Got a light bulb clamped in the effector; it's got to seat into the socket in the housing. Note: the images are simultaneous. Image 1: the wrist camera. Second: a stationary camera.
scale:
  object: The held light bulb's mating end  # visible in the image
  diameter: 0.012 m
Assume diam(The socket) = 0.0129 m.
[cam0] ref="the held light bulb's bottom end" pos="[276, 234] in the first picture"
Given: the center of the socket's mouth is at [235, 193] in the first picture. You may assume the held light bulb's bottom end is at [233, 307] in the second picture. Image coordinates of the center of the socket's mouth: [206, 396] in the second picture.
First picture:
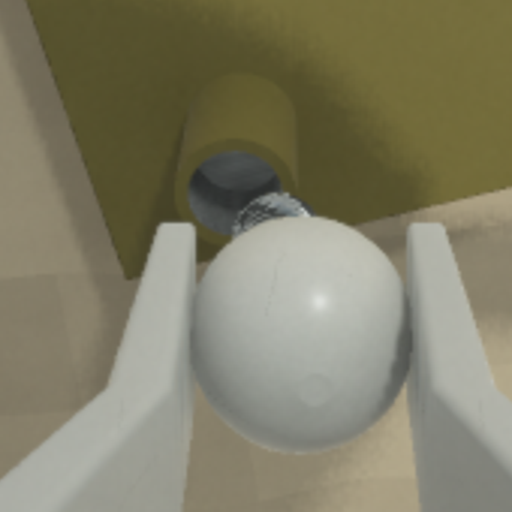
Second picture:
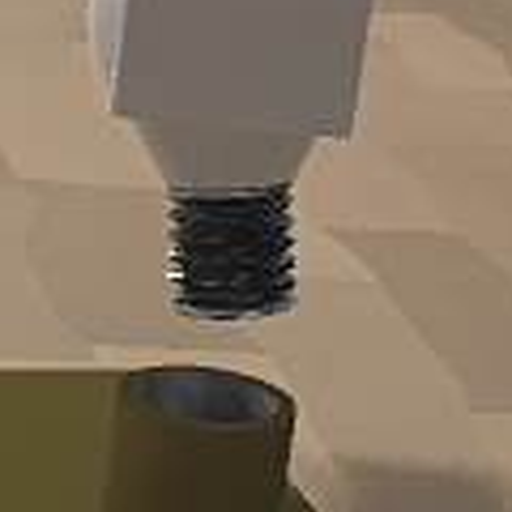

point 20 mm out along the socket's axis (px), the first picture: [227, 278]
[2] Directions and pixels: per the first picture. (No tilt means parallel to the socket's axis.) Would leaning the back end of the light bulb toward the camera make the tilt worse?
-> Yes
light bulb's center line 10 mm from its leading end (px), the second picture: [230, 201]
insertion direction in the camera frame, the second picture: [-0.06, 0.93, 0.36]
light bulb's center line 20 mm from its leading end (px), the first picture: [294, 303]
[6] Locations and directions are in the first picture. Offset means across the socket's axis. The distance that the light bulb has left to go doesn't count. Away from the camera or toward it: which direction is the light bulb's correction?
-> Toward the camera.
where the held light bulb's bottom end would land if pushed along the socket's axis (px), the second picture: [223, 377]
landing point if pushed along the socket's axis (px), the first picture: [277, 205]
